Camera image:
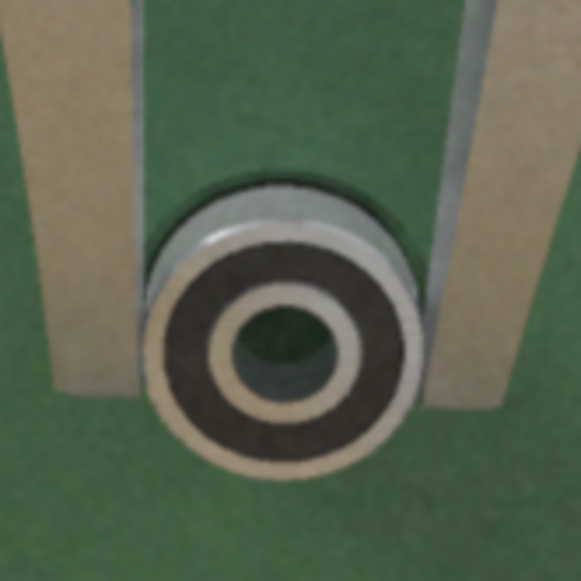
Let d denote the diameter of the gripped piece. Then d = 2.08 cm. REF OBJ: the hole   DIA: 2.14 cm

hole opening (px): x=281, y=313
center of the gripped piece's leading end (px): x=283, y=316
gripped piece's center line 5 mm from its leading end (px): x=284, y=340
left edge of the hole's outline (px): x=141, y=319
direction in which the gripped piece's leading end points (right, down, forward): [-0.17, -0.38, 0.91]
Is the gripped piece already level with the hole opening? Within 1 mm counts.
yes
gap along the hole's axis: 1.0 mm
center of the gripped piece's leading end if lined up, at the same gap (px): x=282, y=318
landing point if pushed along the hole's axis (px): x=283, y=311
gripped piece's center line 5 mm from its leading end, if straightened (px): x=284, y=342
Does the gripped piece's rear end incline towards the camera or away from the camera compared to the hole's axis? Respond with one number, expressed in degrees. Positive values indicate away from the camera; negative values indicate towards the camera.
-2
